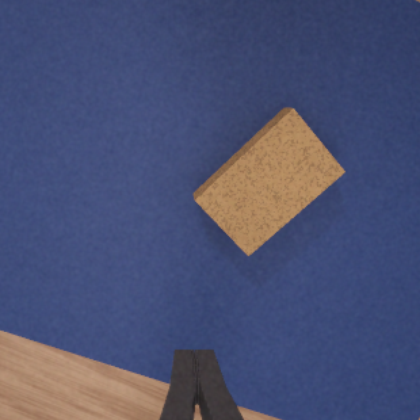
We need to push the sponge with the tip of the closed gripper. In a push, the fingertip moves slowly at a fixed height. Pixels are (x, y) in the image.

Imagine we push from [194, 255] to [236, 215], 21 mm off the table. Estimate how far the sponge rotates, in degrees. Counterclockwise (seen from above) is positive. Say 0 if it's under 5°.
0
